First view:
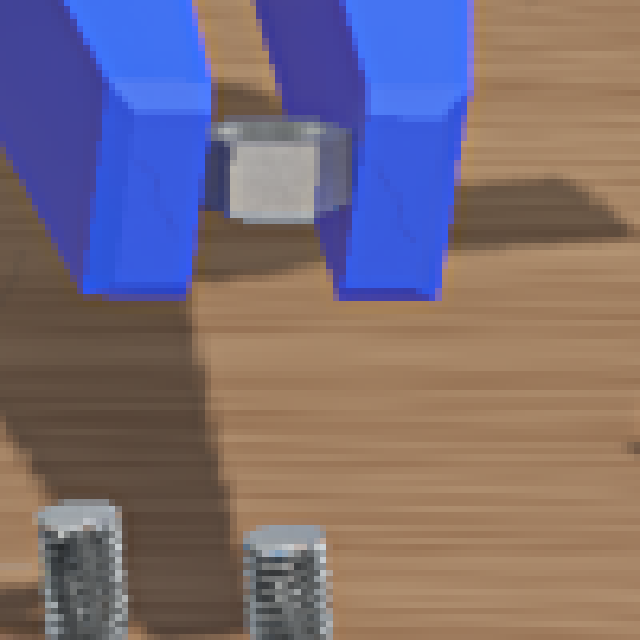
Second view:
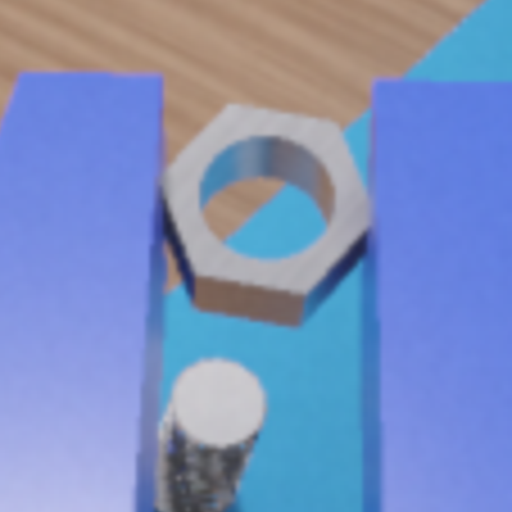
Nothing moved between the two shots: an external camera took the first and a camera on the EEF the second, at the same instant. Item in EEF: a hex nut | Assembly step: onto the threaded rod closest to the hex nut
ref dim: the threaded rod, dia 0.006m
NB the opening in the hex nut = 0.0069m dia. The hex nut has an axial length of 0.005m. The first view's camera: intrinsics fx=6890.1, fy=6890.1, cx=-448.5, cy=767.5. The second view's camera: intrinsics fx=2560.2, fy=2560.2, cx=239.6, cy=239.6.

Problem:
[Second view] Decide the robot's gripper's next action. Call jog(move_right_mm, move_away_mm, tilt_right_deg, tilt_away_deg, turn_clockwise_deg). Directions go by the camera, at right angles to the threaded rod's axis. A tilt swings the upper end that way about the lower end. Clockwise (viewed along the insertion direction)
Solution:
jog(0.7, 0.1, 4, 3, 0)
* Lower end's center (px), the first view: x=271, y=205
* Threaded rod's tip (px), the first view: x=283, y=535
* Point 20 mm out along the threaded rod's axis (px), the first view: x=263, y=253
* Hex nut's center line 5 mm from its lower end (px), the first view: x=272, y=132
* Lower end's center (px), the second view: x=261, y=237
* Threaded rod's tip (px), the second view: x=219, y=402
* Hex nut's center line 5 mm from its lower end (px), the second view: x=267, y=197
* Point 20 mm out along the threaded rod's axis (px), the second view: x=267, y=266
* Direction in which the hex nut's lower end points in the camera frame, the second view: [-0.05, 0.40, 0.92]
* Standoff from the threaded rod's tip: 23.3 mm
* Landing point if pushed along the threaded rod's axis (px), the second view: x=206, y=400
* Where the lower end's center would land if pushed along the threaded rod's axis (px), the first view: x=294, y=534
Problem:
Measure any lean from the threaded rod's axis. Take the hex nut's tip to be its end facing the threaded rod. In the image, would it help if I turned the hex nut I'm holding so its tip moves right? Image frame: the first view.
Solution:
Yes
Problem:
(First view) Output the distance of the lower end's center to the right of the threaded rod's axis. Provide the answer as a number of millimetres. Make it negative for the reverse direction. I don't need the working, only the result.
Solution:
+0.8
